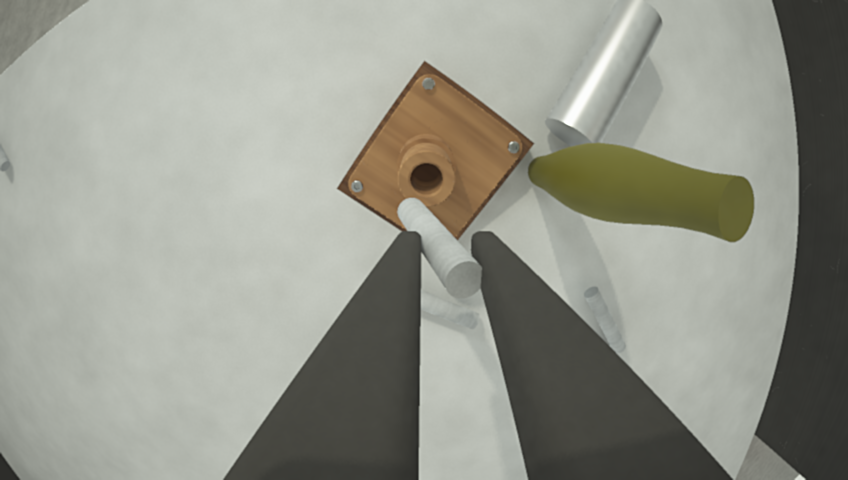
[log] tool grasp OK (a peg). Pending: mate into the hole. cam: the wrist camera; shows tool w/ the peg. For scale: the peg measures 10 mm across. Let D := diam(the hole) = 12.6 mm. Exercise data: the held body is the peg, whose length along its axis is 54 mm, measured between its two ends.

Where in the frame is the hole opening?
(426, 179)
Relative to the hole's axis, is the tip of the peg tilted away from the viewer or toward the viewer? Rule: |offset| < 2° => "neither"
neither
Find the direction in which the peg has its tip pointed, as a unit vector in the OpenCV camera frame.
[-0.26, -0.37, 0.89]
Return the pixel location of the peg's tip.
(411, 211)
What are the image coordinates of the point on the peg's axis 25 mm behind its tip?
(430, 235)
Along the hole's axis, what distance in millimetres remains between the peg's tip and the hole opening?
Hard to tell from nearly end-on: probably 1 to 16 mm. A side view would help.
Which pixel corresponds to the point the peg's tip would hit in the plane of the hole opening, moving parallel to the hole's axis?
(411, 202)
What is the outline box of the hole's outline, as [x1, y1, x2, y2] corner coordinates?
[410, 163, 442, 195]
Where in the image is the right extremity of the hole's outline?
(442, 180)
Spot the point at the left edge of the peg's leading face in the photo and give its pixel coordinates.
(397, 211)
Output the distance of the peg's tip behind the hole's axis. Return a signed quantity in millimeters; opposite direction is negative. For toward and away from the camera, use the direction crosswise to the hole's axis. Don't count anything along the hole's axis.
10
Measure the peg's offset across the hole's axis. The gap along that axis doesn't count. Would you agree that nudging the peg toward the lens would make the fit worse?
No
